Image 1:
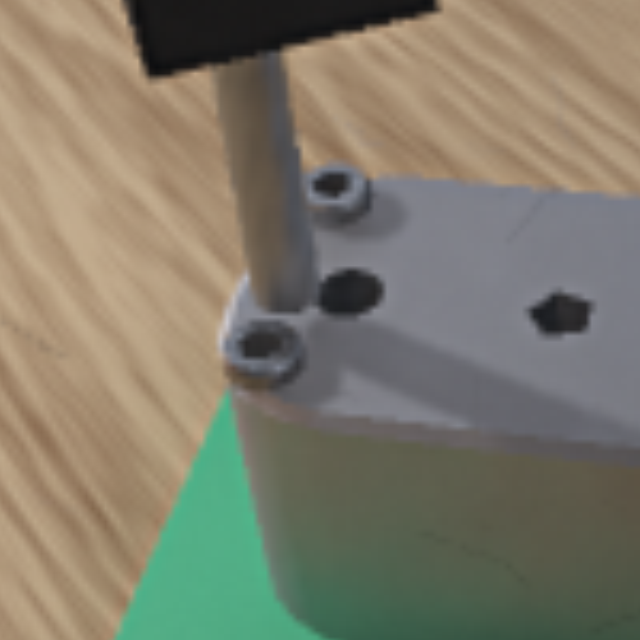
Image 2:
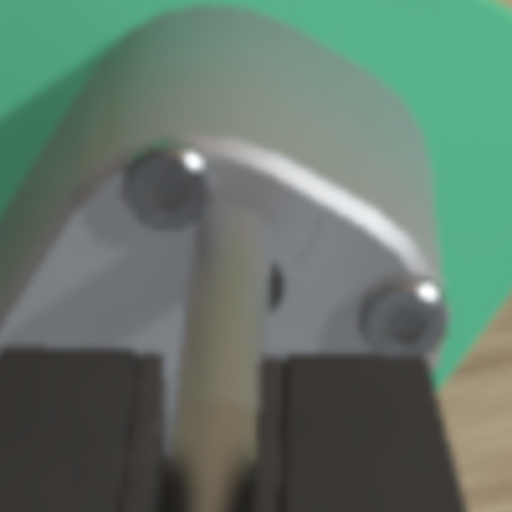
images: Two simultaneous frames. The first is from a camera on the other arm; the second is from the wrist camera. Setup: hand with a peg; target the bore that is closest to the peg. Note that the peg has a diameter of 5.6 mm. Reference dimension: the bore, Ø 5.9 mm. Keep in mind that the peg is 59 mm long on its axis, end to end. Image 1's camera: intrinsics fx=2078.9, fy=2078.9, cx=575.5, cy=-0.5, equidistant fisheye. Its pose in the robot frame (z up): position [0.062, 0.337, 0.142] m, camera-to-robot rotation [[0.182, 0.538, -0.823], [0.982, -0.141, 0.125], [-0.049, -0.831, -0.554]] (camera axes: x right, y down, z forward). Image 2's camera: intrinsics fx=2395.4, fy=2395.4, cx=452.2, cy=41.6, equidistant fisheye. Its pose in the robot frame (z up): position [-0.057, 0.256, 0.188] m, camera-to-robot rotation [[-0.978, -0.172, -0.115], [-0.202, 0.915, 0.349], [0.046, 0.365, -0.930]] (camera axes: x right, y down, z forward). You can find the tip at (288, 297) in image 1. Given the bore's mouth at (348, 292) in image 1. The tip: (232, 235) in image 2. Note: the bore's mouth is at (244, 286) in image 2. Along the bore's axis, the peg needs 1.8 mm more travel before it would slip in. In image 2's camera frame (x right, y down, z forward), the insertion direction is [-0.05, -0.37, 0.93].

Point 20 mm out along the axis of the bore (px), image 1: (318, 95)
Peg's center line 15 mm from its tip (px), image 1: (262, 150)
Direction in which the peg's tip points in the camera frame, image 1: [0.05, 0.83, 0.55]
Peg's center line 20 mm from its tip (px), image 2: (221, 372)
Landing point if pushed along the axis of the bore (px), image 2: (233, 224)
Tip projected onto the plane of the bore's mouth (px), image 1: (291, 314)

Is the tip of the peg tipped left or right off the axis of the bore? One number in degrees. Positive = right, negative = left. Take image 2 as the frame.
0.0

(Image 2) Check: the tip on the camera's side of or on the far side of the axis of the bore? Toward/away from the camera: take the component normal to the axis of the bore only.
Camera's side

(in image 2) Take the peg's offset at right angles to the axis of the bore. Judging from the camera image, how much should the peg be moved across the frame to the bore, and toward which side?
1.2 mm toward the right

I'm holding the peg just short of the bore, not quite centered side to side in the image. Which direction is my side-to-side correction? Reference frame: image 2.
Rightward.

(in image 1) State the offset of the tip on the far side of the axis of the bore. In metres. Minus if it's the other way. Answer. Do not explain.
-0.0015

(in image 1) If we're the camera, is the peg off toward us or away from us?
toward us
